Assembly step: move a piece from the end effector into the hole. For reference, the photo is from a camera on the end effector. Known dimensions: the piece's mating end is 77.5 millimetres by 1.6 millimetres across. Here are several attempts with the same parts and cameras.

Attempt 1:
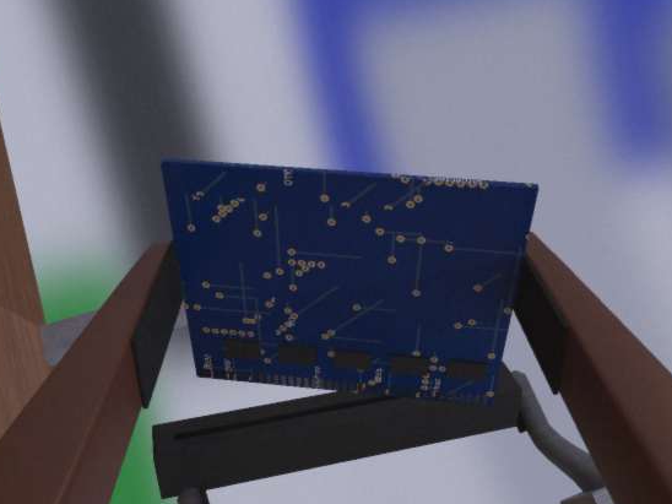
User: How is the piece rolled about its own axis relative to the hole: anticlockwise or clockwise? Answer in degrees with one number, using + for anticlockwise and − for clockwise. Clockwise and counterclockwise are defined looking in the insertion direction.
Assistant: -21
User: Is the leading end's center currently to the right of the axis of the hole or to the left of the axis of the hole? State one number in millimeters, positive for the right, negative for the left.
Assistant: 6
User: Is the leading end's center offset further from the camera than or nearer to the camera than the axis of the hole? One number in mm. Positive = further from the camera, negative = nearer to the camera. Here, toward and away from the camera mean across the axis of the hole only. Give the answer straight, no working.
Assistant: -2

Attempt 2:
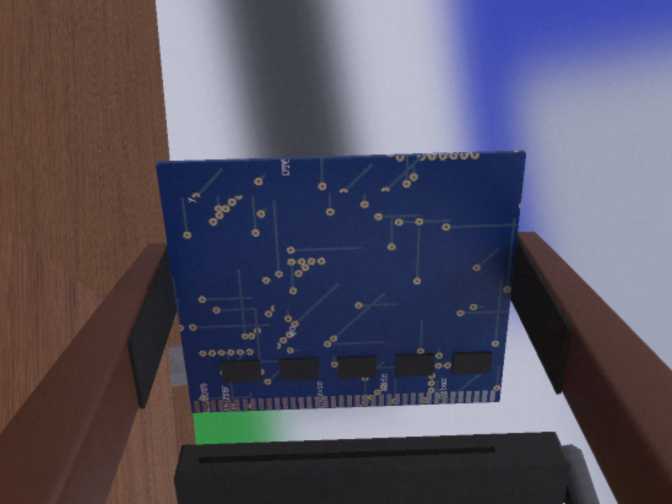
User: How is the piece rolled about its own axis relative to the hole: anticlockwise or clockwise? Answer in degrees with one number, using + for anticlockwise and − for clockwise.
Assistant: 0
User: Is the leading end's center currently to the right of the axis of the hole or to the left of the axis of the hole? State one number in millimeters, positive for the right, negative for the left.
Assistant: 0
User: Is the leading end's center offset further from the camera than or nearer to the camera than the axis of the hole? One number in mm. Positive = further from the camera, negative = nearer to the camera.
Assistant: 0

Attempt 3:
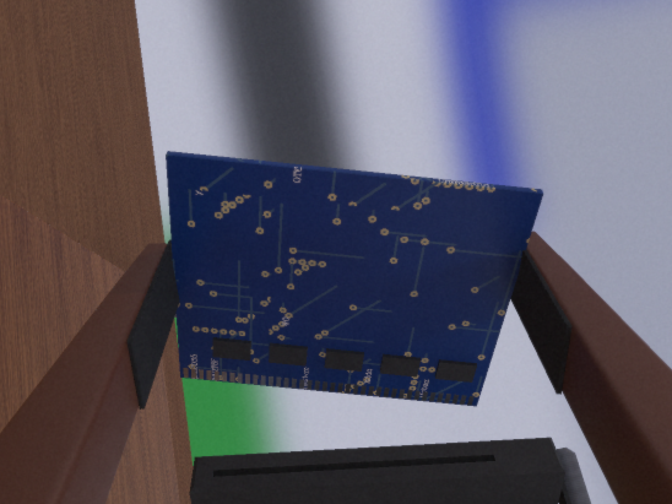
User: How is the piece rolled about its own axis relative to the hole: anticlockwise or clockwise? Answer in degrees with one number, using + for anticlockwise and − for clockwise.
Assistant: -6
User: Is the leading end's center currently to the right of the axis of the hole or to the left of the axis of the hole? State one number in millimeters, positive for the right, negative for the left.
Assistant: -6
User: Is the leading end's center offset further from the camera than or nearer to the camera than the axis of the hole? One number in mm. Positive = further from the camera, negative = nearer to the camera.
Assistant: 4

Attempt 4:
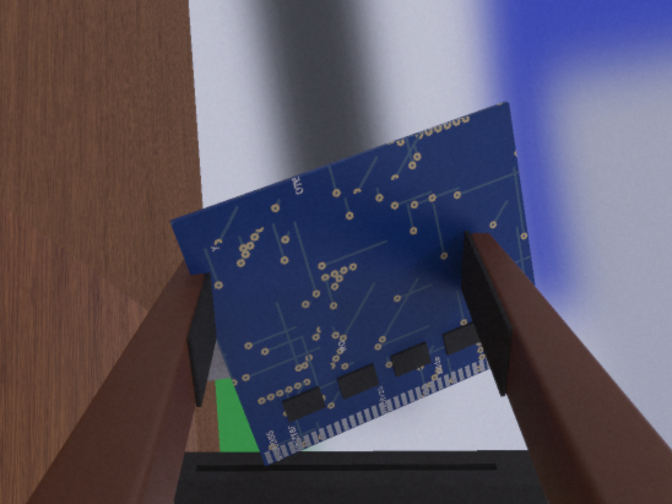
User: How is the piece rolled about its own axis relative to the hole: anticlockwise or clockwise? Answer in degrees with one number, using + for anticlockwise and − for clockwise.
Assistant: 20
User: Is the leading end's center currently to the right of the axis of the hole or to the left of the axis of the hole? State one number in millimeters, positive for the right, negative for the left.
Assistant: 16
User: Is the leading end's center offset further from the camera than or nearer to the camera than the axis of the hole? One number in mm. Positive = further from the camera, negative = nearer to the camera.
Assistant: 4

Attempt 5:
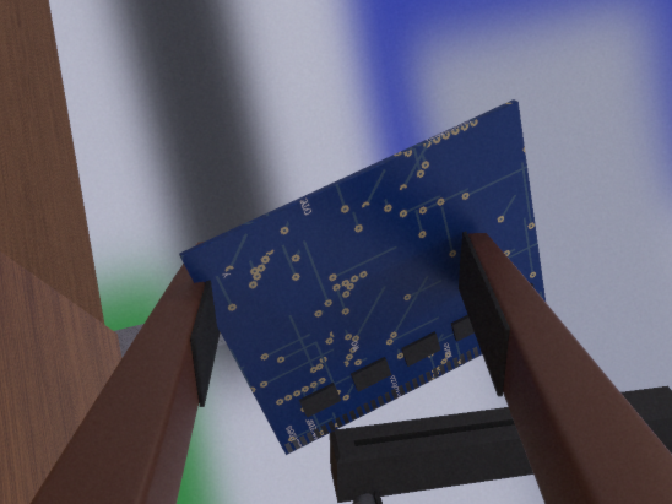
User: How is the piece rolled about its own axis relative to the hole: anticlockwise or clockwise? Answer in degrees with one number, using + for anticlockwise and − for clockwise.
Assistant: 11
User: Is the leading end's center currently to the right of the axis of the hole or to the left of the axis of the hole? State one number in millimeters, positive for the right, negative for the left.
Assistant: -20
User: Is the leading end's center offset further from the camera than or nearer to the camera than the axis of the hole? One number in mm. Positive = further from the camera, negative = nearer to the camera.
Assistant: -8

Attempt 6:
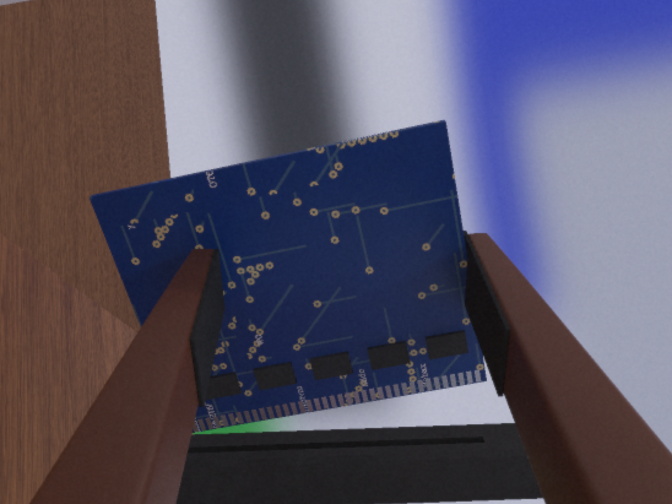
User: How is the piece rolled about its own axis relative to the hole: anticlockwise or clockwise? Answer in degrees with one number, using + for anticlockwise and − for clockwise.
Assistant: -2
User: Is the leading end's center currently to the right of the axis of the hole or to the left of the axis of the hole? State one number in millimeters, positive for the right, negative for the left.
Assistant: 0
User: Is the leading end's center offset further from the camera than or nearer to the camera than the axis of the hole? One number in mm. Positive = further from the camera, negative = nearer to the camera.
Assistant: 0

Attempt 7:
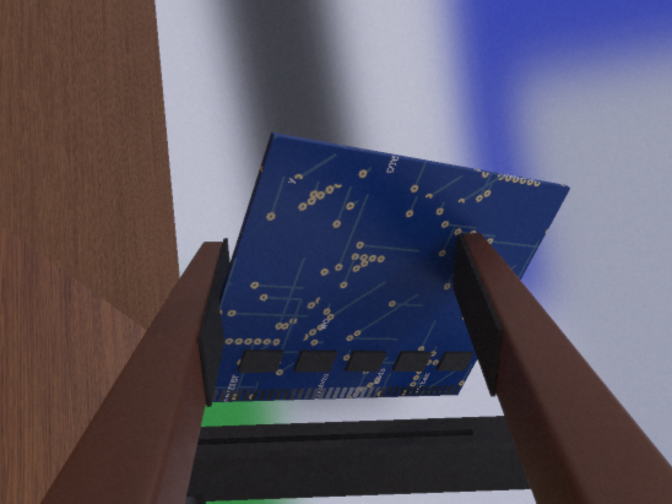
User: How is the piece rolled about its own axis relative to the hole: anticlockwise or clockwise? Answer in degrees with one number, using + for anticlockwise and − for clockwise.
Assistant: 22
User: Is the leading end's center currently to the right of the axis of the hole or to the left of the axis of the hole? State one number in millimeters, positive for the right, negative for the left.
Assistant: 3
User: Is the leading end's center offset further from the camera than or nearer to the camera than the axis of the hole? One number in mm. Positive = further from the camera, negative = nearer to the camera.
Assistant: -2

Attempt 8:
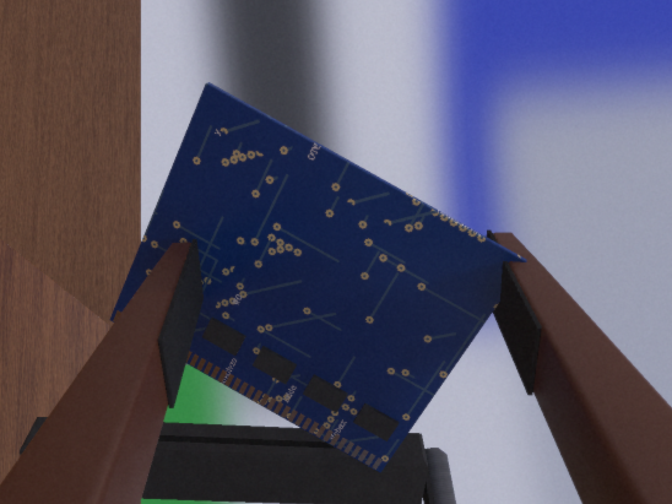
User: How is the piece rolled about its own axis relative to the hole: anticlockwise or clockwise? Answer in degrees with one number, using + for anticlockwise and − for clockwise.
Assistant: -15
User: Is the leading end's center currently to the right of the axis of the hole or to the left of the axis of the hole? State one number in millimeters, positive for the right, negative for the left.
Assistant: 10
